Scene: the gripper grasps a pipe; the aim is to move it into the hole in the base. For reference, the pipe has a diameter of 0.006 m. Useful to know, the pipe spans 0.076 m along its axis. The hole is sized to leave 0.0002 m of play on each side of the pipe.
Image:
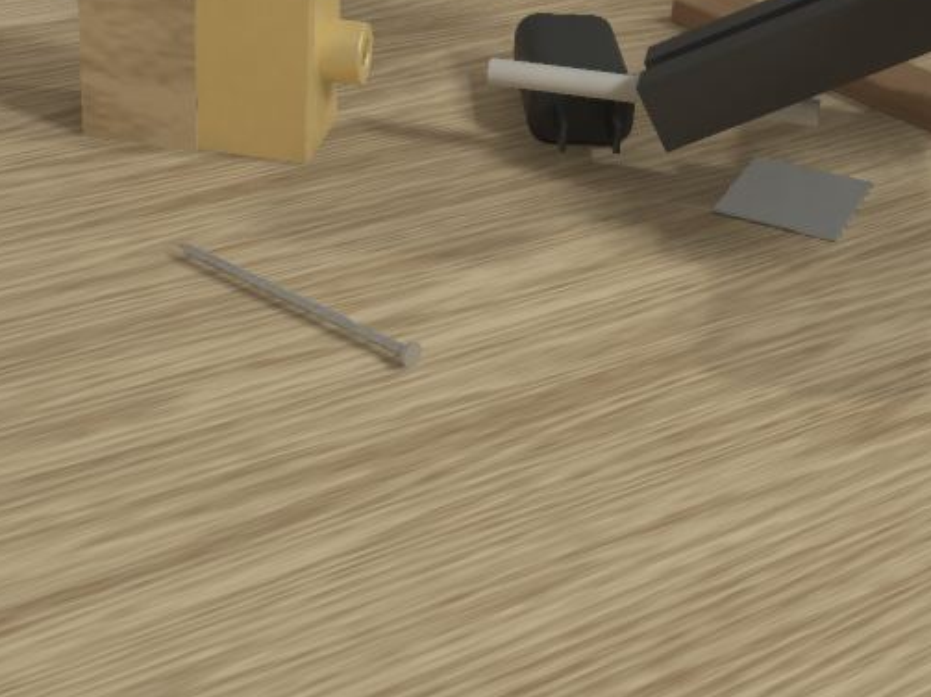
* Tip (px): (489, 70)
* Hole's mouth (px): (365, 54)
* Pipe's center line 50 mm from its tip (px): (706, 98)
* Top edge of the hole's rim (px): (367, 40)
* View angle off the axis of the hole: 78.5 degrees
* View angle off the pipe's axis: 82.0 degrees
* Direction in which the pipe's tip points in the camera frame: [-0.99, -0.14, 0.09]
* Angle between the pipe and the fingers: 30.1 degrees
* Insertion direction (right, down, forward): [-0.99, -0.14, 0.09]

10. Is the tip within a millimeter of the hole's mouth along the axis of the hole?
No
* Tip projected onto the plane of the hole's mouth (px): (365, 54)
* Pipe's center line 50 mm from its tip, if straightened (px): (706, 98)
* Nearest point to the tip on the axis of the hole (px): (489, 70)
